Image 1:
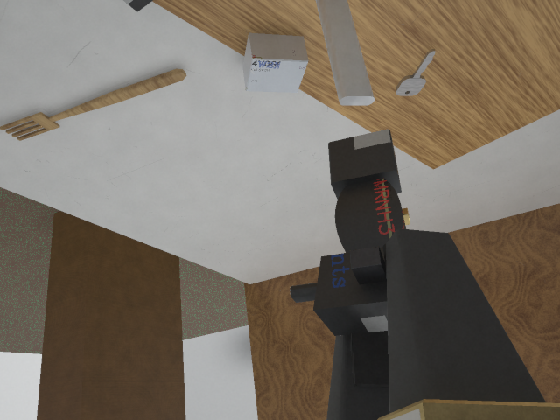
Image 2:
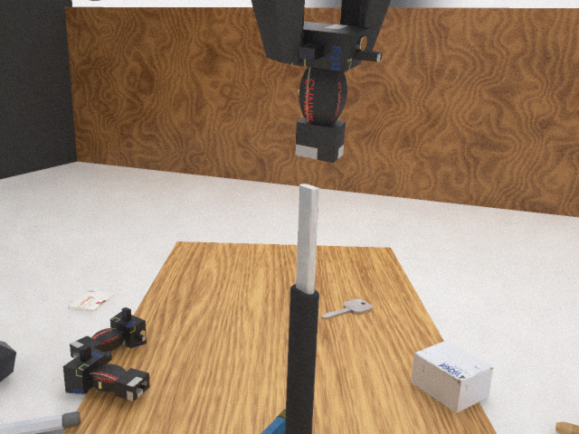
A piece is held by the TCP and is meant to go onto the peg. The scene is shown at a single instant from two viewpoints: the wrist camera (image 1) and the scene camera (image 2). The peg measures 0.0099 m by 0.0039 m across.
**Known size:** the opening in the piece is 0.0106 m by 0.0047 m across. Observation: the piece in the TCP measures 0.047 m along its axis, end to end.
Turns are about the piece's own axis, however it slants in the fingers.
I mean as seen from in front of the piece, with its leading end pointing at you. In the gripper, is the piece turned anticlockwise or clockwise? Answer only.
Clockwise
